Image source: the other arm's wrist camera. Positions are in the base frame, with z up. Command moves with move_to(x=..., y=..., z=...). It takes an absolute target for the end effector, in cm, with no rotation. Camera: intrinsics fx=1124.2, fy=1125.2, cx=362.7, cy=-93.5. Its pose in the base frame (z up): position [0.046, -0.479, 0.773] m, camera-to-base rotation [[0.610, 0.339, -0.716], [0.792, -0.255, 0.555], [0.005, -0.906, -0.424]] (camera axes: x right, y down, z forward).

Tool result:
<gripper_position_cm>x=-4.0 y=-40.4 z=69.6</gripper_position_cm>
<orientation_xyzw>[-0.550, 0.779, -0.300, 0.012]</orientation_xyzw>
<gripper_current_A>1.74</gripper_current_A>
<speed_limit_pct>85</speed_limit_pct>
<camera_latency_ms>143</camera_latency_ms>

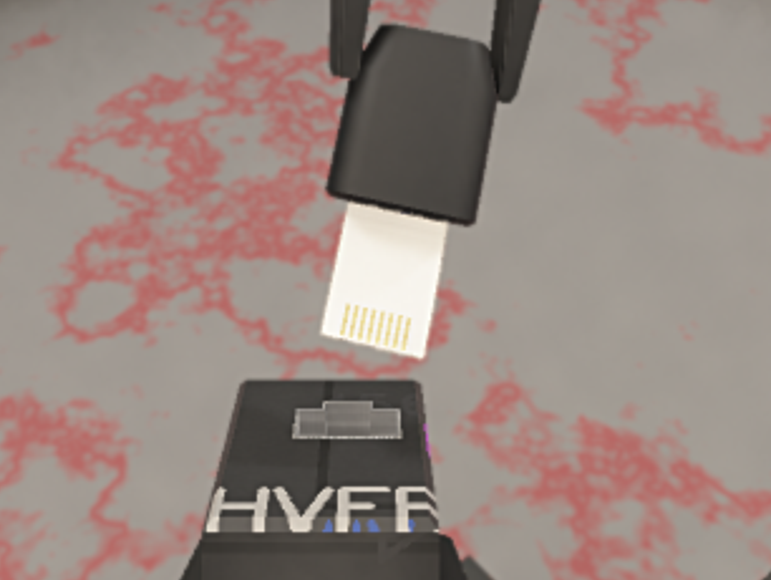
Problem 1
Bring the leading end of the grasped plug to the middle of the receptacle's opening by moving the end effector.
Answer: move_to(x=-4.3, y=-40.5, z=68.1)
